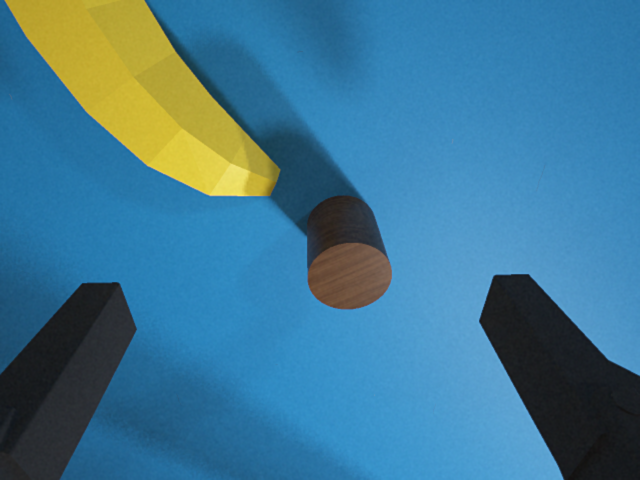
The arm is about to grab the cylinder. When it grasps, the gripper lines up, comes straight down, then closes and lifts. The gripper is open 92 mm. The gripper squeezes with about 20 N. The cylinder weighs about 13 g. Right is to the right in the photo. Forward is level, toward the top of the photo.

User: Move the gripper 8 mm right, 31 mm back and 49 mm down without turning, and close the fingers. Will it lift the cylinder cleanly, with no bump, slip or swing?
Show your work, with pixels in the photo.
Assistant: Open fingertips: [218, 280] and [439, 276]
Their height above the table: 11 mm
Way in: clear.
The fingers overlap it by 23 mm from their tips.
They meet a corner or a slope.
That's too steep for friction to hold.
Answer: No.

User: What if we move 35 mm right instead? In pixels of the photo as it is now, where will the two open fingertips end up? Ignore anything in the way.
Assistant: [266, 304] and [615, 296]

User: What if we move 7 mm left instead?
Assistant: [102, 308] and [460, 300]

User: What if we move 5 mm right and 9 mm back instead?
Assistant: [155, 331] and [494, 323]

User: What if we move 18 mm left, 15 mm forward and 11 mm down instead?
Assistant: [56, 238] and [413, 232]

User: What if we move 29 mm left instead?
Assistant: [13, 310] and [376, 302]

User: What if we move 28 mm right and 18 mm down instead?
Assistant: [246, 263] and [551, 258]

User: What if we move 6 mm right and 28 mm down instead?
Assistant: [182, 245] and [467, 240]

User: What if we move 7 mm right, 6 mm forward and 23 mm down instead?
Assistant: [176, 240] and [481, 235]
